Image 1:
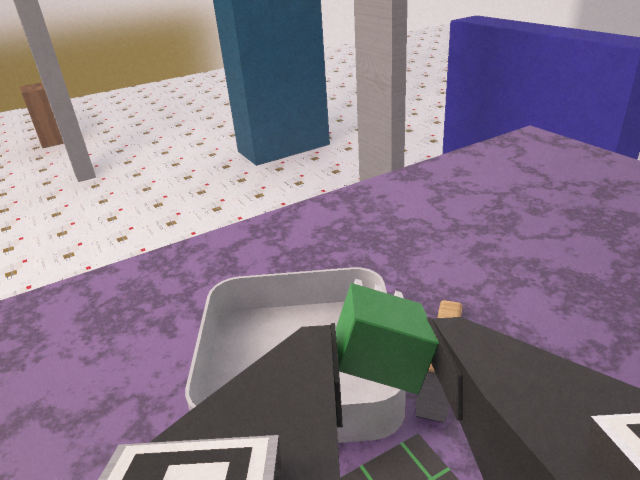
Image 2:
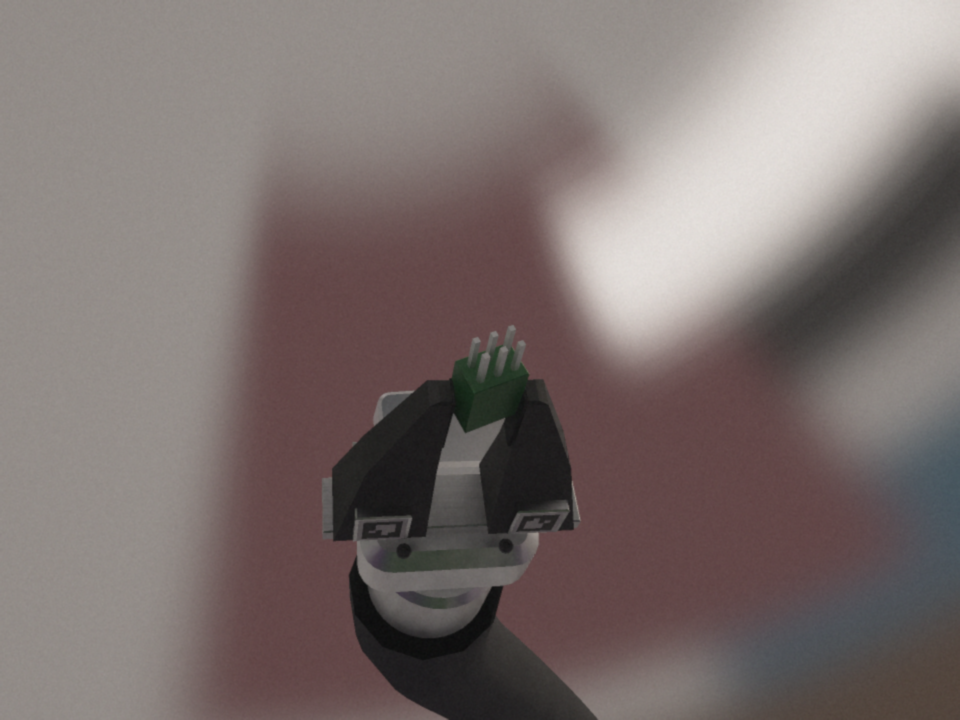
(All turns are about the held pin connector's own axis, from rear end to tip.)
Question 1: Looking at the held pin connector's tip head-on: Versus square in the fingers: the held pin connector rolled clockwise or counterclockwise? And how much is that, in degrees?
counterclockwise, 21°

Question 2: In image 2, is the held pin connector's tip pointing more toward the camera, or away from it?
toward

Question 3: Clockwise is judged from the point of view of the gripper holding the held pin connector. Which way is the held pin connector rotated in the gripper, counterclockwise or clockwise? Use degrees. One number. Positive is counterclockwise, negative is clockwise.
-21

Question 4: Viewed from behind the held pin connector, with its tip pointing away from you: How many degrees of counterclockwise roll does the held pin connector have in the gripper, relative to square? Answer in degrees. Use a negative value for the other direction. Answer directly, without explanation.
-21
